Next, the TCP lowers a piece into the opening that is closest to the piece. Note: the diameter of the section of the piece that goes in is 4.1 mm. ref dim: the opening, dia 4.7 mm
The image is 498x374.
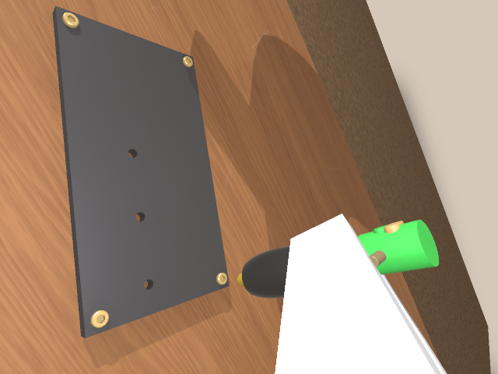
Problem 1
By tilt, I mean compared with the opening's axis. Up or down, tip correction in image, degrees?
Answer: Up 7°
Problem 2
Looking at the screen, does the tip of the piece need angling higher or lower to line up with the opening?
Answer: Higher
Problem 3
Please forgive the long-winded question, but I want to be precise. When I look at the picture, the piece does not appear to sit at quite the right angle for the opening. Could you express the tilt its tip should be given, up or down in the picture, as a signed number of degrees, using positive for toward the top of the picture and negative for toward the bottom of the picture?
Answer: +7°
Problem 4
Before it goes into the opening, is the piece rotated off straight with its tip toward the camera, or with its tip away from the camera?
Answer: It's rotated with its tip away from the camera.
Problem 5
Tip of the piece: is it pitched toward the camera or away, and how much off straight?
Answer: Away, 2°
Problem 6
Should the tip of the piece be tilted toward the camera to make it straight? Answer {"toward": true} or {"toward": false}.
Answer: {"toward": true}
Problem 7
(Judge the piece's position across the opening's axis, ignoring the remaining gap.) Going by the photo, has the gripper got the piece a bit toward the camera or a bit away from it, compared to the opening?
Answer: A bit toward the camera, 4.4 mm.
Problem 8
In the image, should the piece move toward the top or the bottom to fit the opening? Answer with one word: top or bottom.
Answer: bottom
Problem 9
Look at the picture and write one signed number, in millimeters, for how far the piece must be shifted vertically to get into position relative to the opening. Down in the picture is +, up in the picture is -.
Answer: +1.5 mm
